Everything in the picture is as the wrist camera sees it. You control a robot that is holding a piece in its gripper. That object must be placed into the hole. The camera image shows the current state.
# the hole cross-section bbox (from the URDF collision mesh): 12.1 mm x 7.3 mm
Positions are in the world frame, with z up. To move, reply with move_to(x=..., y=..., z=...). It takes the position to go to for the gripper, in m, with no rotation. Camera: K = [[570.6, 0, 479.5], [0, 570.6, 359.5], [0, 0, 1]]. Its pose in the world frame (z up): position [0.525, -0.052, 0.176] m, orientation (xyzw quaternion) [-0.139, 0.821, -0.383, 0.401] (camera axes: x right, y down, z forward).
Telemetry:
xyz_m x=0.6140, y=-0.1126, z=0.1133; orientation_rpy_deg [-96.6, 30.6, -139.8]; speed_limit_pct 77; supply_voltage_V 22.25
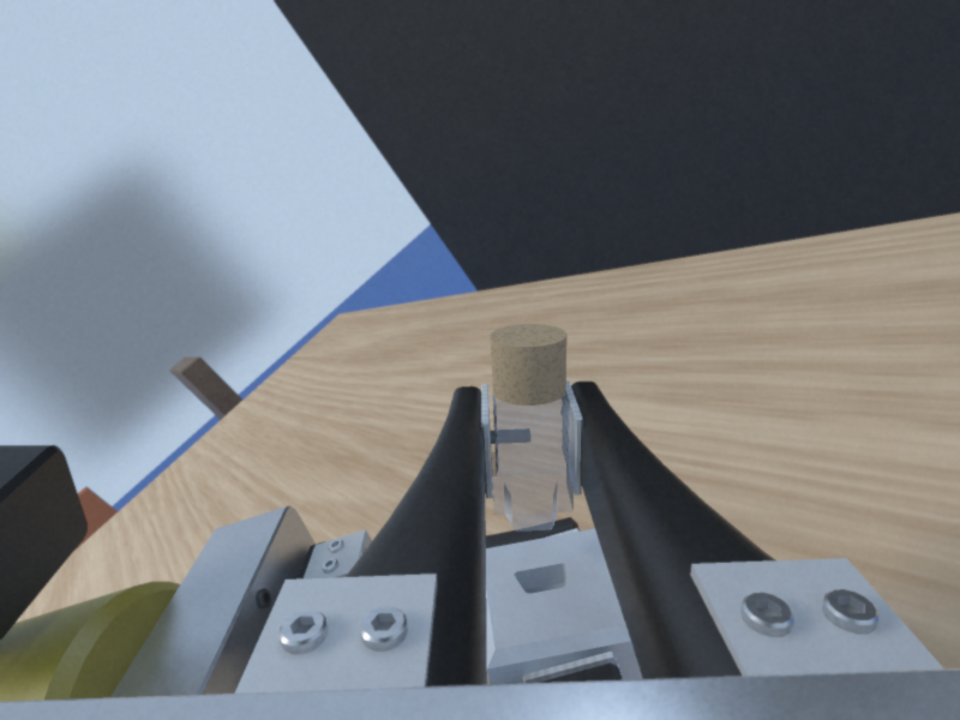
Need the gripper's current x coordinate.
0.6140 m
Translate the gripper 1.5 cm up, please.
move_to(x=0.6140, y=-0.1126, z=0.1283)
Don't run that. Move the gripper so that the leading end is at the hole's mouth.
move_to(x=0.6131, y=-0.1051, z=0.1029)
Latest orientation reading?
[-96.6, 30.6, -139.8]
